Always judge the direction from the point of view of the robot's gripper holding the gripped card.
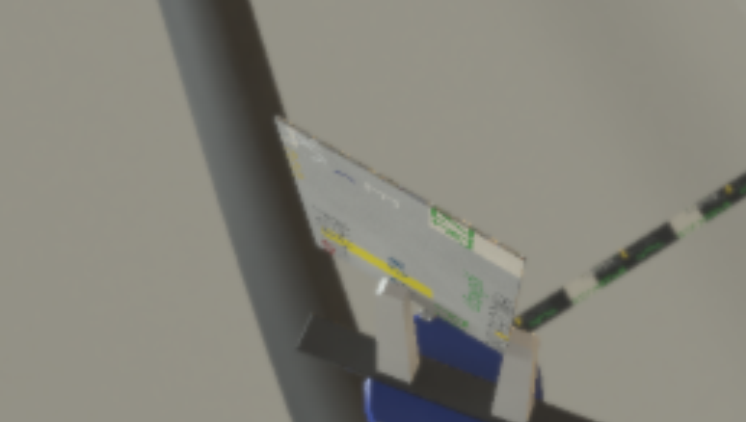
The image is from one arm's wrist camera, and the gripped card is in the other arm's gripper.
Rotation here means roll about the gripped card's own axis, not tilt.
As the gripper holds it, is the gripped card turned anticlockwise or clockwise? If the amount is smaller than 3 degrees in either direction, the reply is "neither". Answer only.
anticlockwise
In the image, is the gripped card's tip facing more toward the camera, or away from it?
toward
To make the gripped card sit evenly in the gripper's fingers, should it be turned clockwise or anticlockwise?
clockwise
